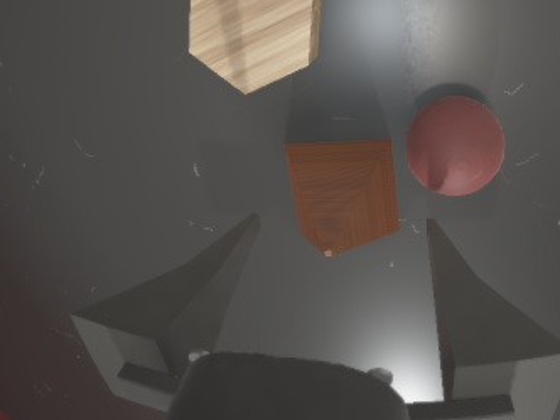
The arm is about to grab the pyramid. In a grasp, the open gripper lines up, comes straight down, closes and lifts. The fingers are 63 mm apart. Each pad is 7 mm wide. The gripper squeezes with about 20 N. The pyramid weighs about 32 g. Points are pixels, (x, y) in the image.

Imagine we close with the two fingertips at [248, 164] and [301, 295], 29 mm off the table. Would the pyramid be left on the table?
Yes.
